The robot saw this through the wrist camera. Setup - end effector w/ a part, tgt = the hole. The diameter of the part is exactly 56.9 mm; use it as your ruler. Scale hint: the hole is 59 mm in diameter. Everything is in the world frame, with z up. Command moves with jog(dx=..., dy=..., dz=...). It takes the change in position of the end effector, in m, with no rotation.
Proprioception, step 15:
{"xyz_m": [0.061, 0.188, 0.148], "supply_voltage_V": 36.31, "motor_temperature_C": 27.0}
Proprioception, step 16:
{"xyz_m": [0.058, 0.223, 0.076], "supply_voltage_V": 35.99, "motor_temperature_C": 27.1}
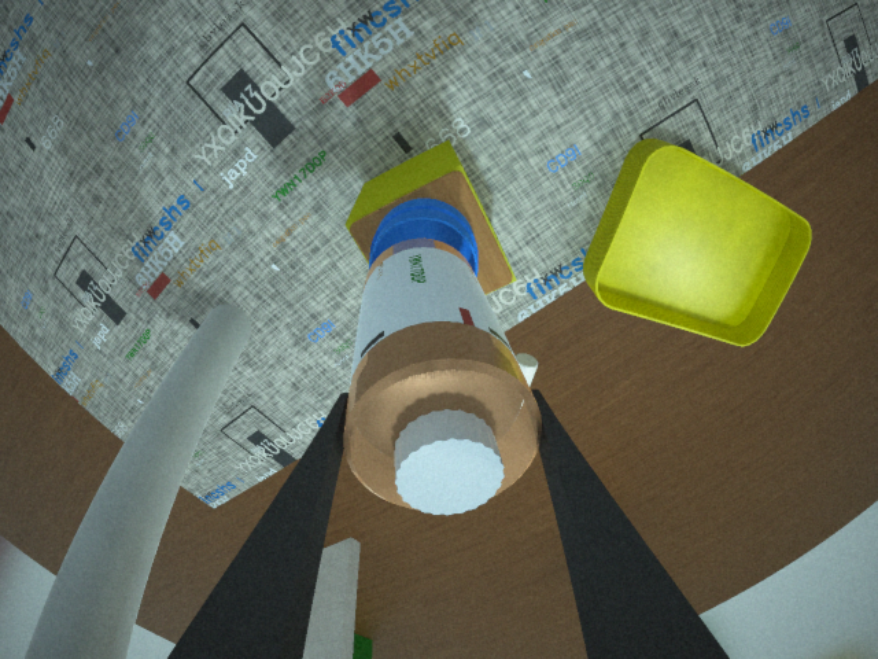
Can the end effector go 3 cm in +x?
jog(dx=0.030, dy=0.000, dz=0.000)
